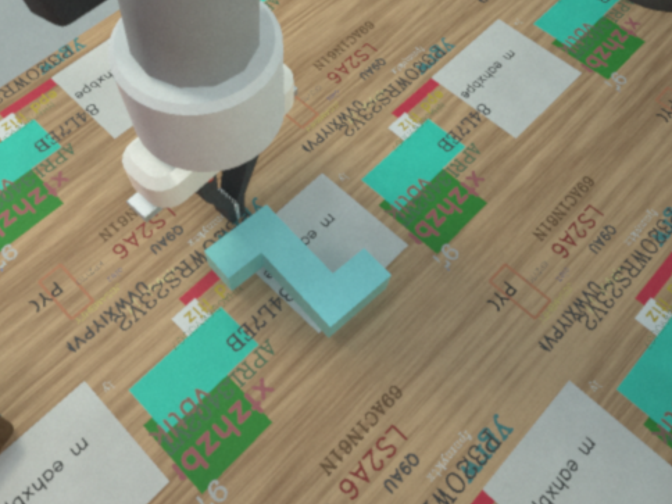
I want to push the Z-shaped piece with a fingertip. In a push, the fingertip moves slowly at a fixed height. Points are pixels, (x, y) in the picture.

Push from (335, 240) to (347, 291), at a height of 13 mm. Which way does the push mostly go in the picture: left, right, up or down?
down

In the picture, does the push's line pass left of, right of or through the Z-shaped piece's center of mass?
Right of it

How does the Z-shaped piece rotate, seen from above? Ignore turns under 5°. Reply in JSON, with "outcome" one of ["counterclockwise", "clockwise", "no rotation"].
{"outcome": "clockwise"}
